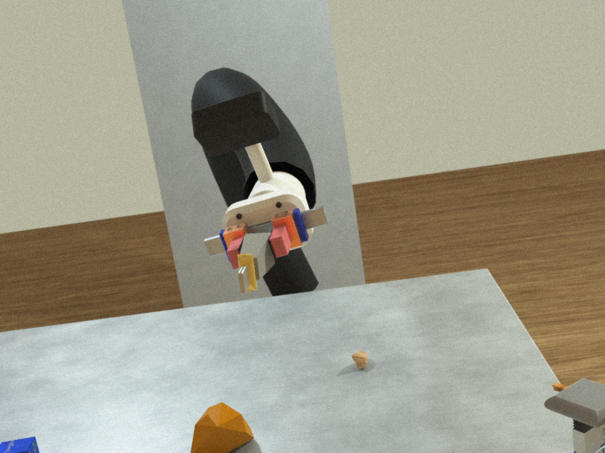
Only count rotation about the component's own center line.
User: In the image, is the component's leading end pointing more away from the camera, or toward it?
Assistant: toward
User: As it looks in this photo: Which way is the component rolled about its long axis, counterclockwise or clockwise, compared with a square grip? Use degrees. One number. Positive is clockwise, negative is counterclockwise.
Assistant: 12
